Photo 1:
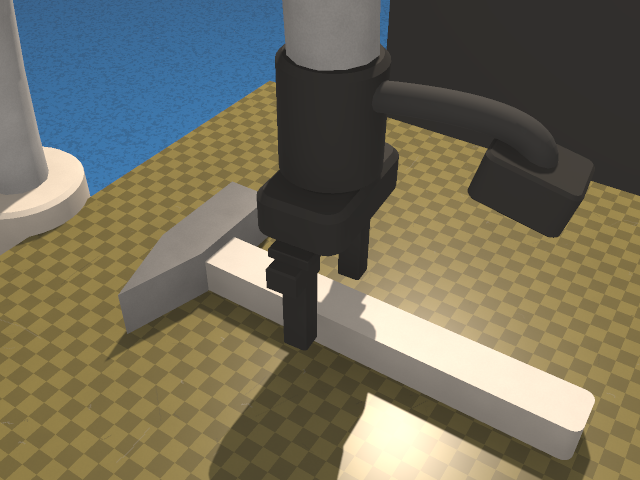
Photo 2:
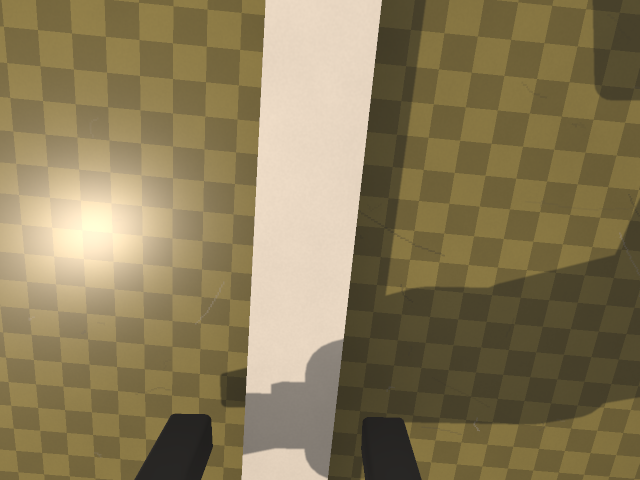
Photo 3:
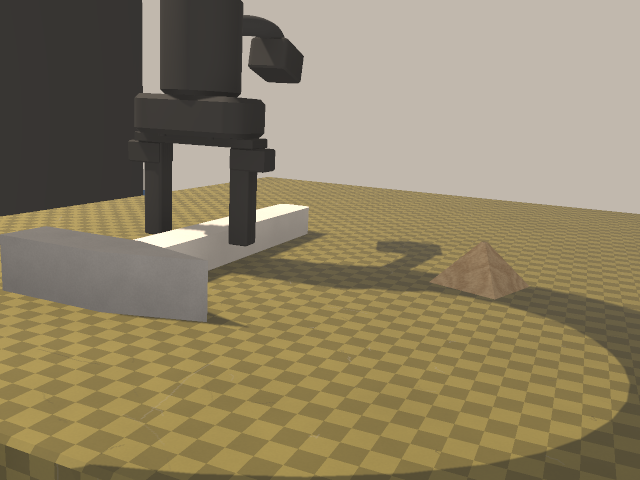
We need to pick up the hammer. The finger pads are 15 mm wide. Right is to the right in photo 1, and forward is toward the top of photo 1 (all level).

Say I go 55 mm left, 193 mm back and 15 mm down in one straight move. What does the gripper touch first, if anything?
The hammer
